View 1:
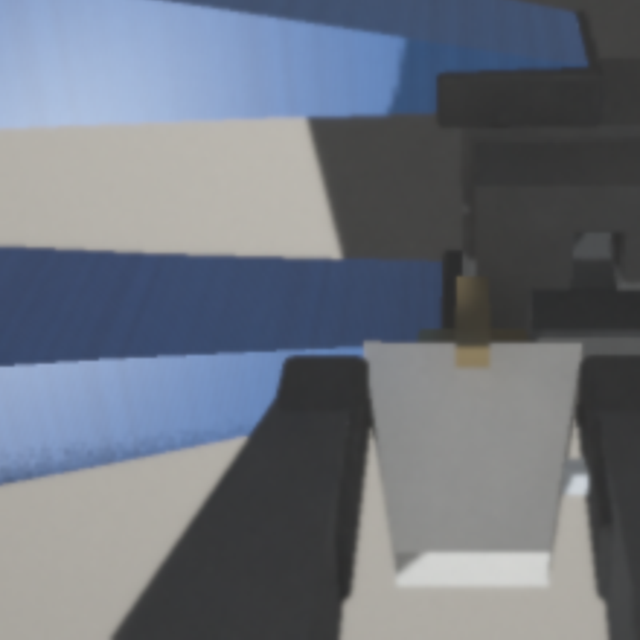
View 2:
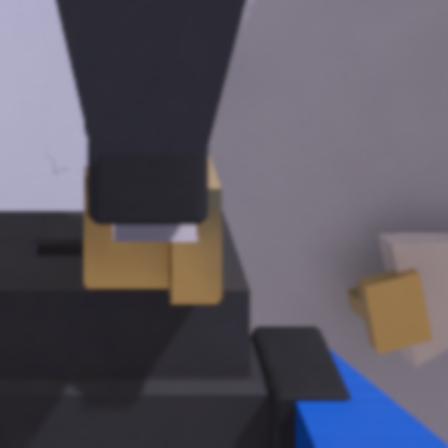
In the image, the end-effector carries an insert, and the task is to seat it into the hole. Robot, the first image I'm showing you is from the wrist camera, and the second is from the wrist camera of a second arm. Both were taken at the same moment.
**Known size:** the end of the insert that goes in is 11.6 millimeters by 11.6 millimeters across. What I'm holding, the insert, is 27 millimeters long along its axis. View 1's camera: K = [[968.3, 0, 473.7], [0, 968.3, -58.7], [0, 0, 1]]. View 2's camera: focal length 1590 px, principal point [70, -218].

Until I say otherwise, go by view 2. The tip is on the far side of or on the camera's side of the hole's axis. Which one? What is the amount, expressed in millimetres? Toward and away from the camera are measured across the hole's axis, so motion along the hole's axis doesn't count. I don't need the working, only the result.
12.6 mm to the camera's side
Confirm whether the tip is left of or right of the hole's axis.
Right
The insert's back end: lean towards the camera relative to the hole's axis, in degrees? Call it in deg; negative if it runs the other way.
0
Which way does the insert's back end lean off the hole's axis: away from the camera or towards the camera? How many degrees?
0°
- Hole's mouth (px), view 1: [595, 285]
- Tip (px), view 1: [472, 317]
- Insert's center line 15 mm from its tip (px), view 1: [472, 440]
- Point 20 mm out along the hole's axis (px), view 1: [622, 453]
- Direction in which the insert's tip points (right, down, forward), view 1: [0.00, -0.38, 0.92]
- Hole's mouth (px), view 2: [105, 247]
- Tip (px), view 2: [149, 282]
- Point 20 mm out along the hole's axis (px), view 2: [105, 38]
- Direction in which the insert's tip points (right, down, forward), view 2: [0.00, 1.00, 0.01]
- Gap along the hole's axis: 0.8 mm
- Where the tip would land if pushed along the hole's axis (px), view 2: [149, 291]
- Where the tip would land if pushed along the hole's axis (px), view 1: [472, 312]
